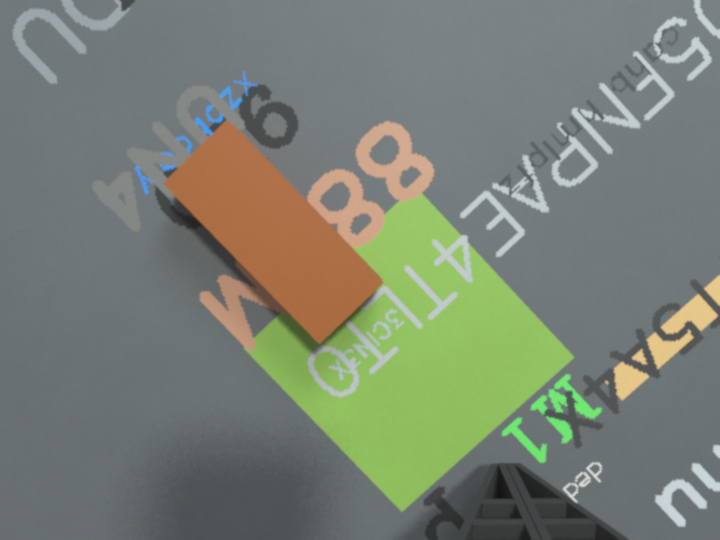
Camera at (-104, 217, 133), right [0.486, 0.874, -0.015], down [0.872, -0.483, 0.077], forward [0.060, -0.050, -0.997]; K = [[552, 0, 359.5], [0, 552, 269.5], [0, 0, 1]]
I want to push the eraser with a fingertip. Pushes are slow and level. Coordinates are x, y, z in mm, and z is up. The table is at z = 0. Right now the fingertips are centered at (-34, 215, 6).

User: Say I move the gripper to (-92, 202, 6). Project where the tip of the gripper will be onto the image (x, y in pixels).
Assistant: (336, 307)

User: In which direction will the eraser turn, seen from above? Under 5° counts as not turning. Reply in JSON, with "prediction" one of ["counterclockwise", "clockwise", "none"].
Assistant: {"prediction": "none"}
